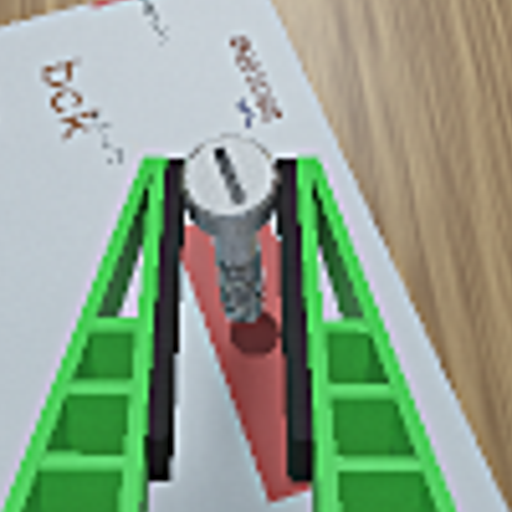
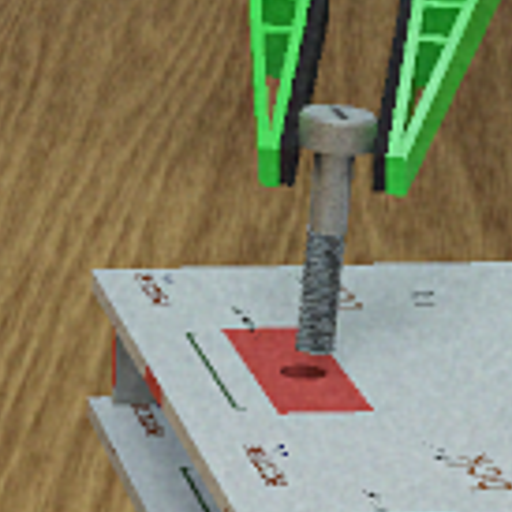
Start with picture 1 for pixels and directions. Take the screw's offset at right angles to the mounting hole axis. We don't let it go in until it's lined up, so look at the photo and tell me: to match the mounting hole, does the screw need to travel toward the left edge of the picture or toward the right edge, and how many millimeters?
Toward the right edge, 1.7 mm
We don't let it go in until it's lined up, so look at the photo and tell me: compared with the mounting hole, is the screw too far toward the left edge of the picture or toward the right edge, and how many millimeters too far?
Toward the left edge, 1.7 mm
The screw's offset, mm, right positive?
-1.7 mm
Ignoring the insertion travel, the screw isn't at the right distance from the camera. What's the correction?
Bring it closer to the camera.
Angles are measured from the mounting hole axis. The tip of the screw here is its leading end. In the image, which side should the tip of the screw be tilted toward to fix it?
Left
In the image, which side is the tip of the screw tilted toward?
Right
